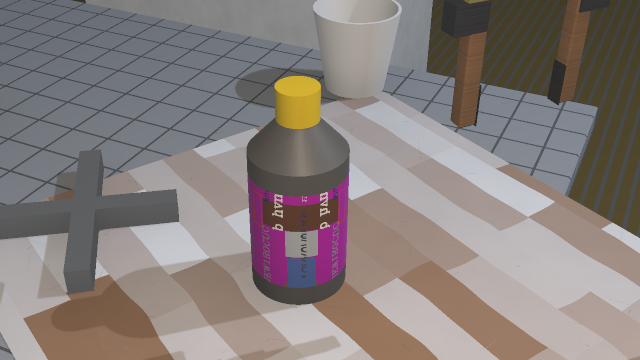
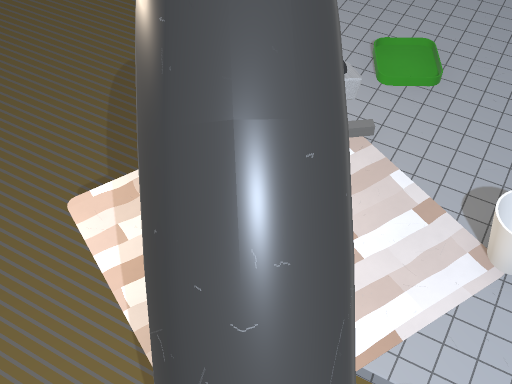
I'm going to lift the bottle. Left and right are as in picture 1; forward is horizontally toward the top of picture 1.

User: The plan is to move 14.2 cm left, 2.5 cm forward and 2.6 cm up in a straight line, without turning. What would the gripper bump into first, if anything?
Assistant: Nothing
